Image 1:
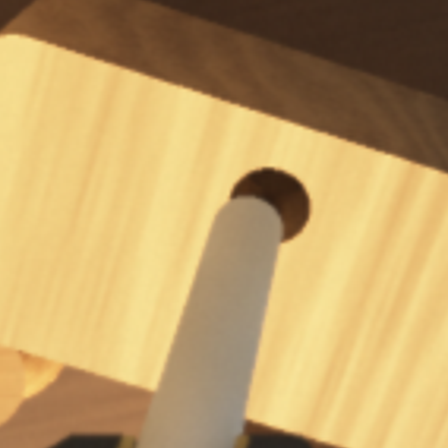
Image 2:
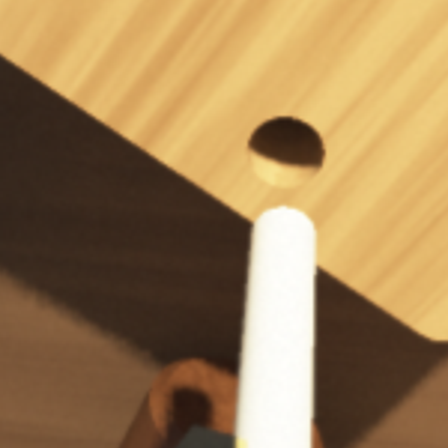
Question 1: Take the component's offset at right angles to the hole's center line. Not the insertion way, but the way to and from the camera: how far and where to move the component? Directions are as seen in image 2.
3 mm closer to the camera
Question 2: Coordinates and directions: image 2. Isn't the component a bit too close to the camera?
No
